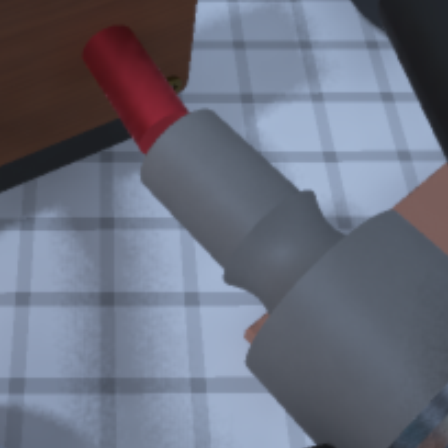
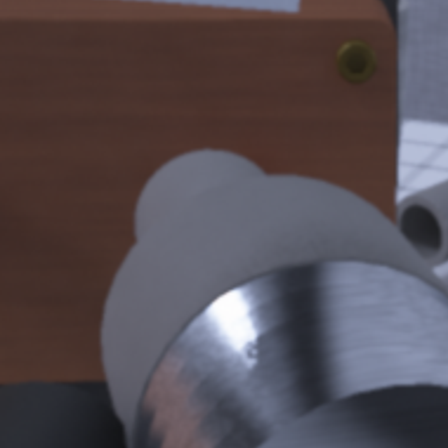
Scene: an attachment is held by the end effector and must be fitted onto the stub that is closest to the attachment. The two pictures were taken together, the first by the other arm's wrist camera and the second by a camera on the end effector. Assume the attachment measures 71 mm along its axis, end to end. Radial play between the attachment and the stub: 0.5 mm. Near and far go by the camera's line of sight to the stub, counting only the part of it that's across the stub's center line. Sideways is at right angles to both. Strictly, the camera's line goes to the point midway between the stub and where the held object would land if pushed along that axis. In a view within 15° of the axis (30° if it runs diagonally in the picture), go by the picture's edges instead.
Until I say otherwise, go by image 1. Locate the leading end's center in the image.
[178, 147]

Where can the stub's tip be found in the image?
[166, 134]

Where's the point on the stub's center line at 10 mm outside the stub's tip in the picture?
[194, 175]

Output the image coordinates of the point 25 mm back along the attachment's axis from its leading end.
[287, 255]

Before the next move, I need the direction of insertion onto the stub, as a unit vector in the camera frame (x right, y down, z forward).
[-0.45, -0.67, 0.60]

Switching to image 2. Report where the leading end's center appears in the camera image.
[210, 223]

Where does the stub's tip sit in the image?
[250, 278]

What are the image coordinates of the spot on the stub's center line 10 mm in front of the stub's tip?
[251, 312]

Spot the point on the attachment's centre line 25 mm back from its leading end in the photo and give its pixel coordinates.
[256, 309]

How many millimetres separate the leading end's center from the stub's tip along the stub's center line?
10 mm

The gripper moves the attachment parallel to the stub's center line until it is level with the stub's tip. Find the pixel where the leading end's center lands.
[211, 193]

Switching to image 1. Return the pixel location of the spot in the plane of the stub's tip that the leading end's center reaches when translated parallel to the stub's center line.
[149, 105]

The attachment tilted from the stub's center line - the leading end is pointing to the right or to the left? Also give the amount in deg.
Left, 10.8°

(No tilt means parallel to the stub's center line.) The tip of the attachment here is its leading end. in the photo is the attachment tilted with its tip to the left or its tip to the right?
left

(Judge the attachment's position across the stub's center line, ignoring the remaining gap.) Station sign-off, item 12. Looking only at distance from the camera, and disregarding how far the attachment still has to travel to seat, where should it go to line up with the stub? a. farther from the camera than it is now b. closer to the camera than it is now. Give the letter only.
a

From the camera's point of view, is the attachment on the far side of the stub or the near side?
The near side
